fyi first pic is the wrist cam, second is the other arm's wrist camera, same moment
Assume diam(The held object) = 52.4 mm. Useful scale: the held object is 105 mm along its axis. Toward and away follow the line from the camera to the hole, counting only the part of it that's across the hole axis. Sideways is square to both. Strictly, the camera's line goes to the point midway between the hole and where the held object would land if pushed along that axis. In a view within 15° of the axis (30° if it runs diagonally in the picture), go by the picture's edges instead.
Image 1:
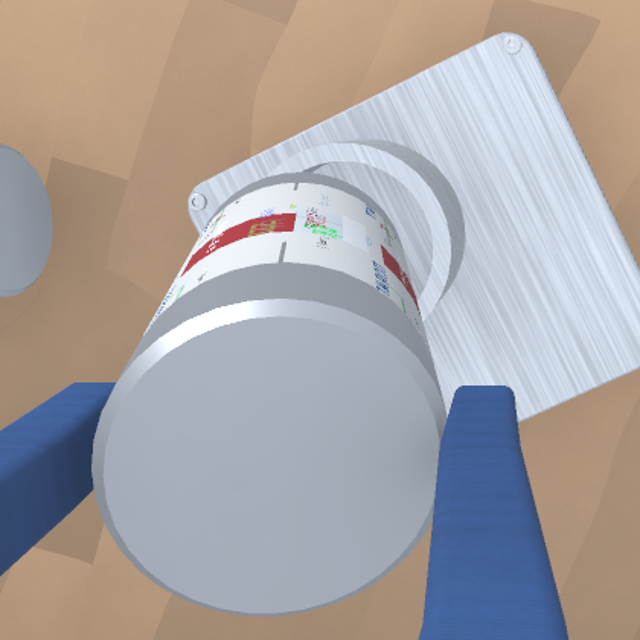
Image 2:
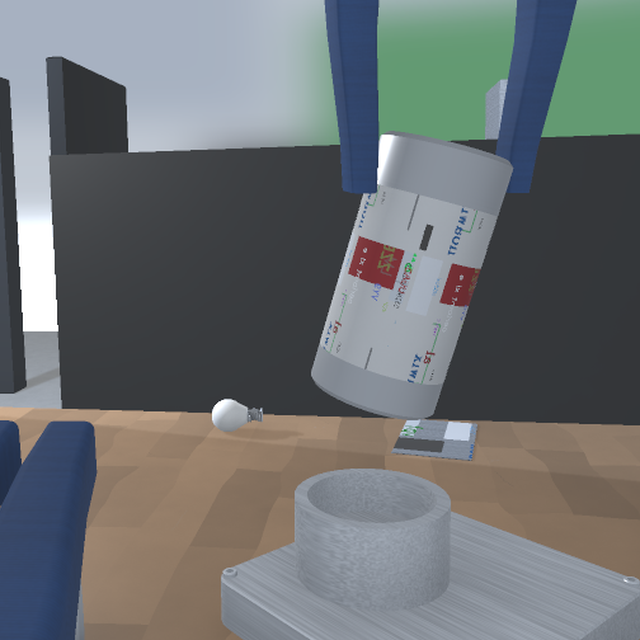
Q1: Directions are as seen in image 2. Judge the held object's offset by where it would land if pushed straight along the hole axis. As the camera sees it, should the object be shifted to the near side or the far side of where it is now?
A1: the near side
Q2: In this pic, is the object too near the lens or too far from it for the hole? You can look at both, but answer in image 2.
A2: Too far
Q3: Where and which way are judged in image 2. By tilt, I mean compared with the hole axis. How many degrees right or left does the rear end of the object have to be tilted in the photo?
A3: 17° left.
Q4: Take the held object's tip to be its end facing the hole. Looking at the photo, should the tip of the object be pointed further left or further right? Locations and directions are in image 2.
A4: It should be pointed further right.
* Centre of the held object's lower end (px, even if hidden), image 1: (302, 270)
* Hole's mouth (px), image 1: (345, 249)
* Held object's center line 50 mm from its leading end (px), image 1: (294, 339)
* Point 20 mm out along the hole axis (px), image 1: (327, 260)
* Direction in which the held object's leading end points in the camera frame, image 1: [-0.21, -0.23, 0.95]
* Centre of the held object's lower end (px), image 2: (370, 395)
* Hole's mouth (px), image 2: (371, 495)
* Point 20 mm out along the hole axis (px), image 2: (371, 449)
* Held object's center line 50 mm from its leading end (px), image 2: (405, 281)
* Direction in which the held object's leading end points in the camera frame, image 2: [-0.26, 0.95, 0.17]
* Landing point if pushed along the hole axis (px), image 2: (370, 494)
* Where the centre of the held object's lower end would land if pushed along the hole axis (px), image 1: (346, 245)
